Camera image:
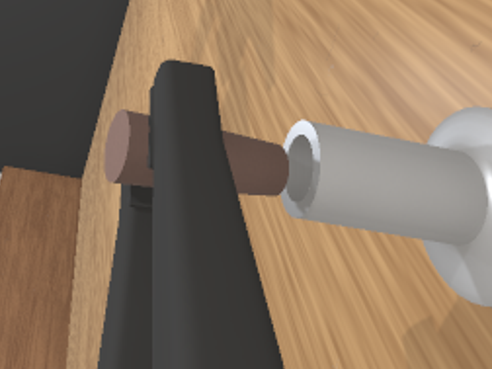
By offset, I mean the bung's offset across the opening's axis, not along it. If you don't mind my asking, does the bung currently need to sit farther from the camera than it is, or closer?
closer

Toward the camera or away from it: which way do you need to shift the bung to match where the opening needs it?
Toward

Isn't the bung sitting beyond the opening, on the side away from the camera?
Yes

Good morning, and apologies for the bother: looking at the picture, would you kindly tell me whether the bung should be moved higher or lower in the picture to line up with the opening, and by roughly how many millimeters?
Higher, by 1 mm

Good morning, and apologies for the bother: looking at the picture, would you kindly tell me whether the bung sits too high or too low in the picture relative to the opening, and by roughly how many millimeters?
Too low, by 1 mm

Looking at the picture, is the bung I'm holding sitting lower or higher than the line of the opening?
lower

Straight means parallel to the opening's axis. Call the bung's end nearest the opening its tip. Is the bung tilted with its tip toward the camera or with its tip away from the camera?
It's tilted 11° with its tip away from the camera.
